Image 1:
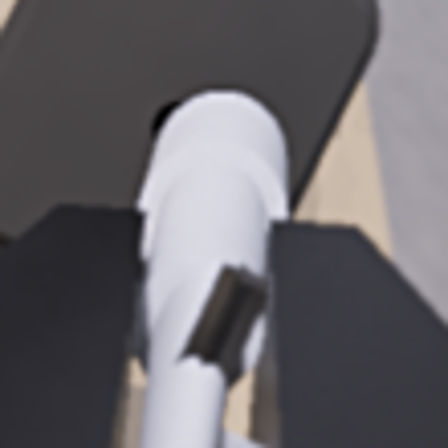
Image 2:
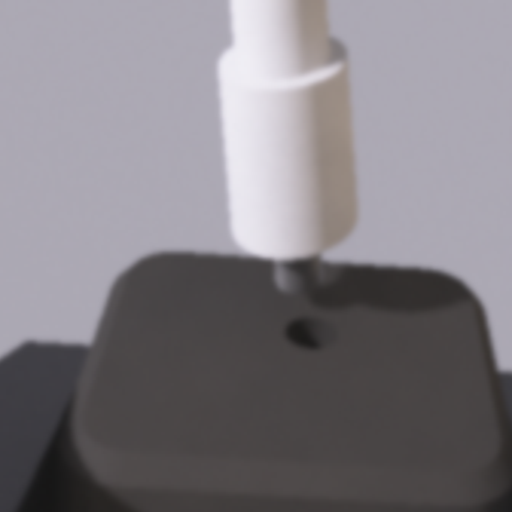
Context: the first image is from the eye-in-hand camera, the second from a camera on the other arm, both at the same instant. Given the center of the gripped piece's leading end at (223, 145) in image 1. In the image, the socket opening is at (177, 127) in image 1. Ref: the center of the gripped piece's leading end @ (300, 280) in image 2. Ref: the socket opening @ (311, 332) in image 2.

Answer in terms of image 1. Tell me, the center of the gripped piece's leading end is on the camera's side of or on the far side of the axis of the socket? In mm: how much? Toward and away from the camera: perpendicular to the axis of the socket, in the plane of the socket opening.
Far side, 0.3 mm
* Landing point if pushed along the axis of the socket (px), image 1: (223, 133)
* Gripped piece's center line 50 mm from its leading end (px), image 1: (189, 379)
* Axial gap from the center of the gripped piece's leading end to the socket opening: 2.4 mm
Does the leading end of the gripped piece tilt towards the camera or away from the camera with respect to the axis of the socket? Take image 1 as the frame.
Away
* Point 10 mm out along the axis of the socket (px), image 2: (321, 218)
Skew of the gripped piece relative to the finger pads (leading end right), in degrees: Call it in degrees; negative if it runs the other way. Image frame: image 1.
2
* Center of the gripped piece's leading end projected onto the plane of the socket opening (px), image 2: (297, 306)
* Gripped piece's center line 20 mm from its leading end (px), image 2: (284, 67)
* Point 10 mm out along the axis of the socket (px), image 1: (171, 181)
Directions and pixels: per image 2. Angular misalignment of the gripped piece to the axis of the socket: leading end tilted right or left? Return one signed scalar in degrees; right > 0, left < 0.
9
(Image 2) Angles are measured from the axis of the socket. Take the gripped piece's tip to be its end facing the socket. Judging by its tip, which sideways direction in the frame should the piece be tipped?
Left
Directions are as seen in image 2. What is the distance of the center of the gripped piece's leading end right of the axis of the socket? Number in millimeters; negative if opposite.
-1.4
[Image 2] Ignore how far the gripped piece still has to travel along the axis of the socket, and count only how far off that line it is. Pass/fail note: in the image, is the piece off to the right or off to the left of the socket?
Off to the left
